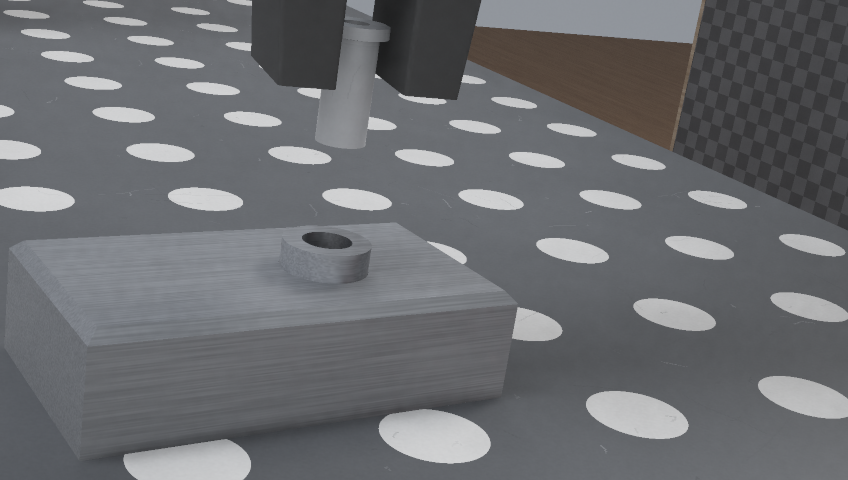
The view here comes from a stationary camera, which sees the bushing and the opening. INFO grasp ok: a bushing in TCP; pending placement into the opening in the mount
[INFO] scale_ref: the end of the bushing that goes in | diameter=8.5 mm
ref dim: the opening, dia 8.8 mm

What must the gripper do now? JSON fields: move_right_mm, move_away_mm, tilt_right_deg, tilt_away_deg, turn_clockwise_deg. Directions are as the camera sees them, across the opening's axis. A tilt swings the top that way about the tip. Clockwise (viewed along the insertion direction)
{"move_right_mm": 0.0, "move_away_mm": 0.0, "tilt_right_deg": 0, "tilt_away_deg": 0, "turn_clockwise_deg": 0}
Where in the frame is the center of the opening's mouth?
x=327, y=240
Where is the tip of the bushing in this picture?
x=340, y=141
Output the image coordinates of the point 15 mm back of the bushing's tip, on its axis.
x=351, y=54
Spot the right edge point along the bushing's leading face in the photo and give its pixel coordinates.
x=365, y=145
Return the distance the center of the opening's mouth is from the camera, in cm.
21.0 cm
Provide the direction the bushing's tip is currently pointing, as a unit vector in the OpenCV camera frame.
[-0.15, 0.94, 0.30]
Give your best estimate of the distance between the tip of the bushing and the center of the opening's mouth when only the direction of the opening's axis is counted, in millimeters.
18
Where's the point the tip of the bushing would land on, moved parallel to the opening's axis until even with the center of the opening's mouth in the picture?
x=327, y=240
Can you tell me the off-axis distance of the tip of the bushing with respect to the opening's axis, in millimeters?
0
